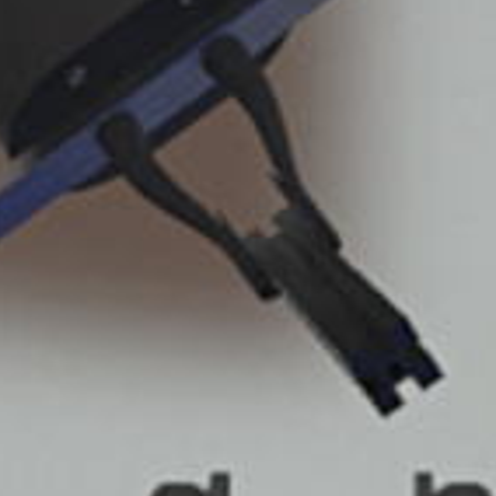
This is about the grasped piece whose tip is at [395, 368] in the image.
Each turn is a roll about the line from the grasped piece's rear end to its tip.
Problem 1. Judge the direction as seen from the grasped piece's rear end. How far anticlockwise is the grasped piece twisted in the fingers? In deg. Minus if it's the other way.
1
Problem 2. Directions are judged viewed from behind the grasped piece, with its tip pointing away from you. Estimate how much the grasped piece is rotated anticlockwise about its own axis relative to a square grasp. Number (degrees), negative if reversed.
1
